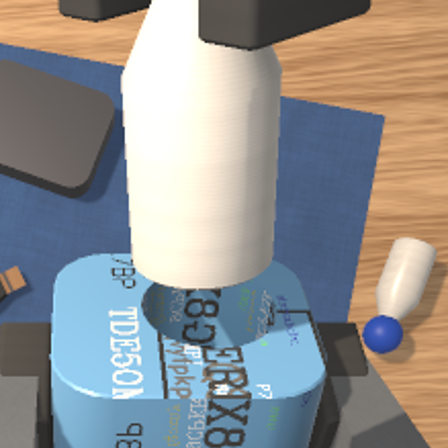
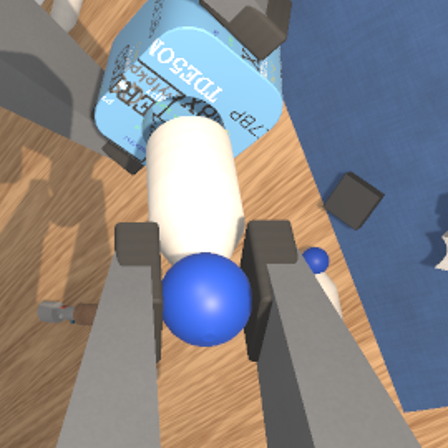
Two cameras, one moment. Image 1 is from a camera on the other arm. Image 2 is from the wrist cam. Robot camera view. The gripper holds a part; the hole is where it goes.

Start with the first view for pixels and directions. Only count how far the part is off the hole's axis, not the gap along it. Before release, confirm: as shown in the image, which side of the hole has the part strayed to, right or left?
Left

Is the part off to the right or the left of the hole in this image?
The left

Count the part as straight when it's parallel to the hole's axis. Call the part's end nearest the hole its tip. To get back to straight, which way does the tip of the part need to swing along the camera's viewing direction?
Away from the camera

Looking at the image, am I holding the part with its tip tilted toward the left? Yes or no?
No

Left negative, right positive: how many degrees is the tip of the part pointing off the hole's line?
6°

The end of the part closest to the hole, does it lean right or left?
It leans right.
